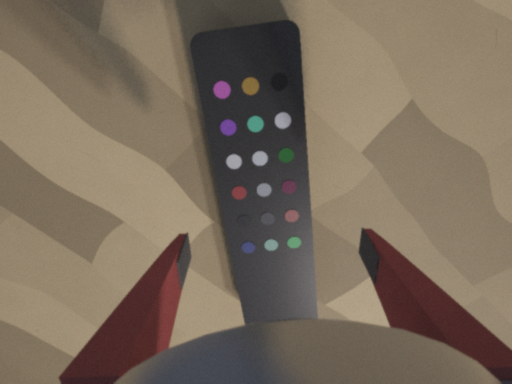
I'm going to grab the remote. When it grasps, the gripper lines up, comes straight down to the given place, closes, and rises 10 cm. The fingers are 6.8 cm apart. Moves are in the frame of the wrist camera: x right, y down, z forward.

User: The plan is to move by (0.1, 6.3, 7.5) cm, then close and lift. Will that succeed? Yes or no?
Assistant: No

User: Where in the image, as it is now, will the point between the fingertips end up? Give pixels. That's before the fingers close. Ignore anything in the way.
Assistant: (268, 324)

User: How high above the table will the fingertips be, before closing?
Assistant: 0.9 cm

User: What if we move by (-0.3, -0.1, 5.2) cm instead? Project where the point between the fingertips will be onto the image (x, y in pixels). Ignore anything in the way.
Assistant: (263, 227)
